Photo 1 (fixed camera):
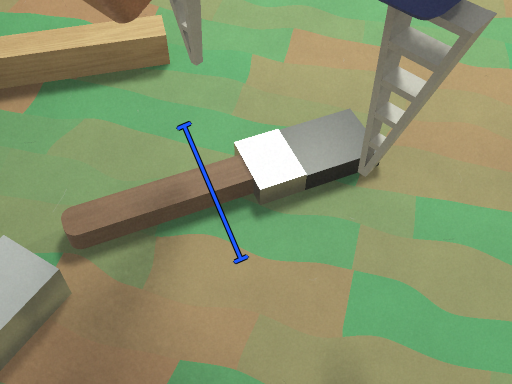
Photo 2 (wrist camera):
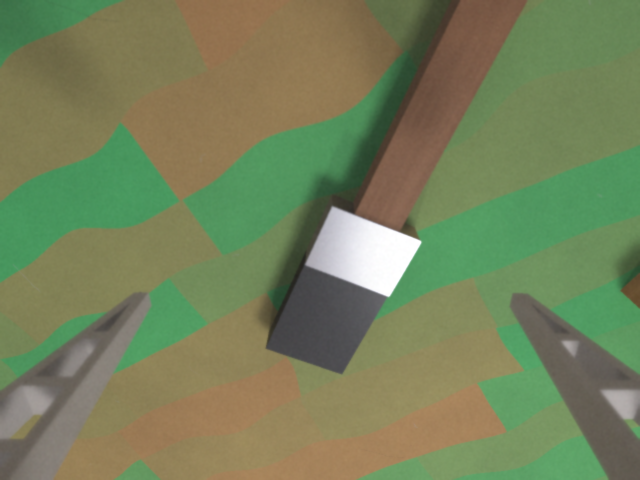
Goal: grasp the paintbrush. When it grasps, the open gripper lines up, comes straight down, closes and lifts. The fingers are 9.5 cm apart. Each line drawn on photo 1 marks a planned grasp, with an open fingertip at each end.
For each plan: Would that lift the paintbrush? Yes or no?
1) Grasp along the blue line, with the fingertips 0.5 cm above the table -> Yes
